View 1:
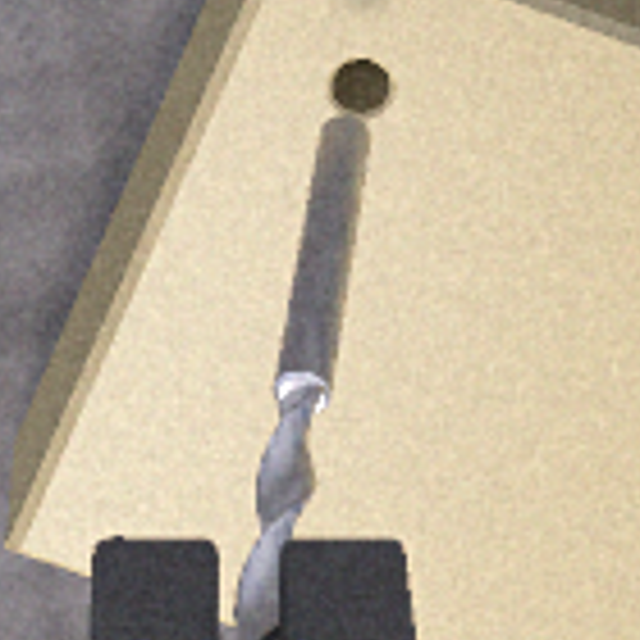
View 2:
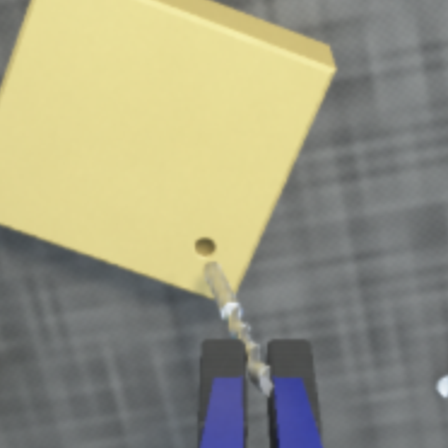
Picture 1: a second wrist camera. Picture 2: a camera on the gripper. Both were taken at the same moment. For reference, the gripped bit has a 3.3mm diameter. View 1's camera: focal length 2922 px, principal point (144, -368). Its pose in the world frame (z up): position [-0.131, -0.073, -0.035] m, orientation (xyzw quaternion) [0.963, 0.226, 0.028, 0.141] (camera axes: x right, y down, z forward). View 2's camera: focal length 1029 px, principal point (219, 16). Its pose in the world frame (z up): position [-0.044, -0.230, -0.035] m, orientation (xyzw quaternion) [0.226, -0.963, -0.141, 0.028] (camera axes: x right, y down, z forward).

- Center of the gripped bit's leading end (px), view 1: (346, 132)
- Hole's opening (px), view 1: (361, 88)
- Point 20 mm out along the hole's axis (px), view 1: (382, 236)
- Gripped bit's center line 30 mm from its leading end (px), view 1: (286, 485)
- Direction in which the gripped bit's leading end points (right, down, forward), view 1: [0.17, -0.49, 0.86]
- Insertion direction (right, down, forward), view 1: [0.01, -0.28, 0.96]
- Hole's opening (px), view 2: (204, 248)
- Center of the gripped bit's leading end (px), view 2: (211, 269)
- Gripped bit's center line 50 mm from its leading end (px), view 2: (264, 381)
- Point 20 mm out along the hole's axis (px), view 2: (202, 307)
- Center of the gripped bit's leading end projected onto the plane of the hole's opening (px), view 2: (212, 249)
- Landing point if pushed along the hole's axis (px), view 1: (340, 83)
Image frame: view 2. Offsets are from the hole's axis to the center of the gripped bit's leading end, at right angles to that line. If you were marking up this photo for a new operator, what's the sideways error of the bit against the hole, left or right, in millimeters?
Right, 1.4 mm
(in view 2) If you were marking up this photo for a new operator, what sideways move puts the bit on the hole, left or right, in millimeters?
Left, 1.4 mm
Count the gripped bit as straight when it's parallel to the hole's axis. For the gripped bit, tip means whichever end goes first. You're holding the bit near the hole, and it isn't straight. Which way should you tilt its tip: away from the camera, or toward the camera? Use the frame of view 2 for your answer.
toward
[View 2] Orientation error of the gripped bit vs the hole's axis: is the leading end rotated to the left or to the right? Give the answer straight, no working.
Left
